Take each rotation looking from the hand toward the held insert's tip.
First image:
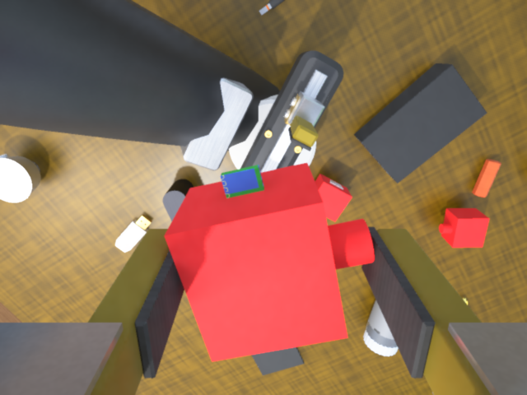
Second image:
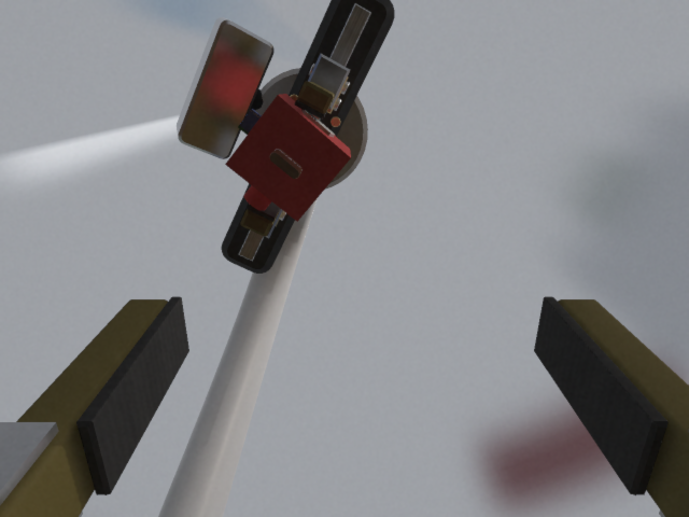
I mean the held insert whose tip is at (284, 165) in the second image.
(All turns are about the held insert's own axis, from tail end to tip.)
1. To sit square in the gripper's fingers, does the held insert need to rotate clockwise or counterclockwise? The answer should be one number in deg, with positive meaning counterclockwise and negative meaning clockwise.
-13
